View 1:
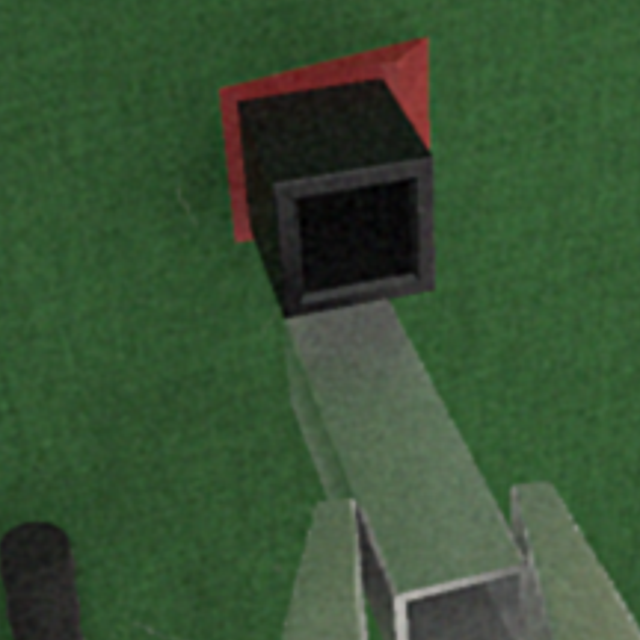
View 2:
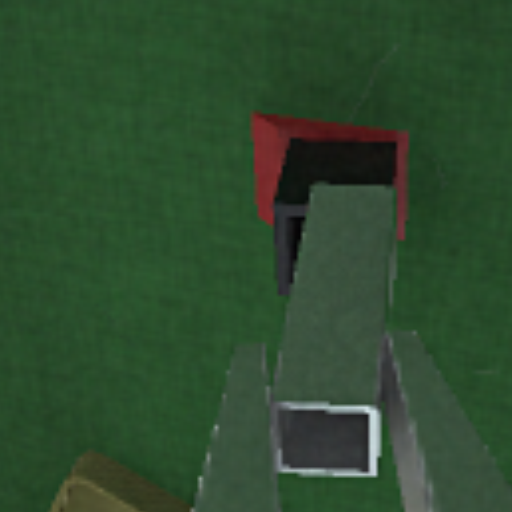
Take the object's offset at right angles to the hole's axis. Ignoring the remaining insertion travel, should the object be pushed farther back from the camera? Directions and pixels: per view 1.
No.
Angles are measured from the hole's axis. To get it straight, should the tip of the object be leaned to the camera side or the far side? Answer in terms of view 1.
Lean it 2° to the camera side.
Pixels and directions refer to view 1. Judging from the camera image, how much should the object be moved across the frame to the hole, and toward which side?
8.6 mm toward the right
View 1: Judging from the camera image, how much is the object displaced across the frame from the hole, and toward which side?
8.6 mm toward the left
